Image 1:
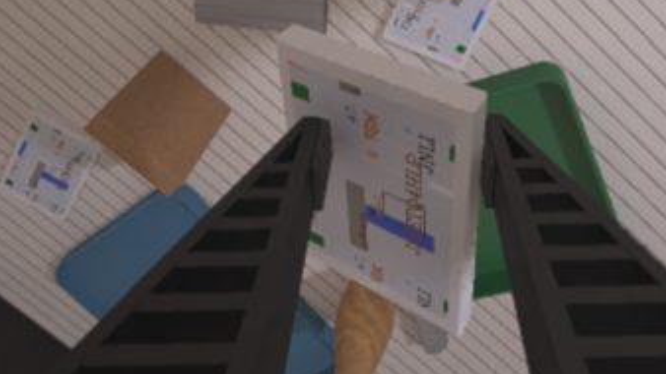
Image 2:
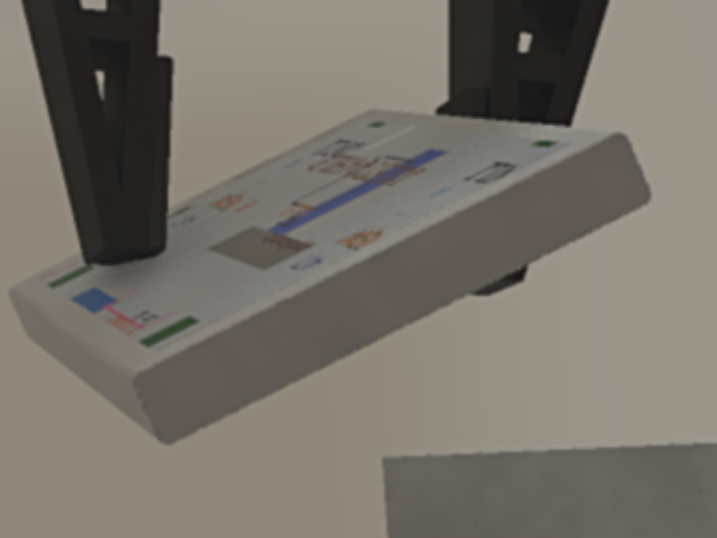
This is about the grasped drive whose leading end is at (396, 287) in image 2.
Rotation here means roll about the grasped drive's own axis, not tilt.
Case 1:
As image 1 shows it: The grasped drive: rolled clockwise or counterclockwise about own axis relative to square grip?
Clockwise

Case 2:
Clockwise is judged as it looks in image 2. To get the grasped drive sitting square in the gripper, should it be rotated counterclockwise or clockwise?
Clockwise

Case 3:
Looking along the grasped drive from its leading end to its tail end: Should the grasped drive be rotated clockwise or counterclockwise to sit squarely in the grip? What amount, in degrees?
31 degrees clockwise

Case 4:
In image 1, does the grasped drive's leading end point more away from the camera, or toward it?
Away
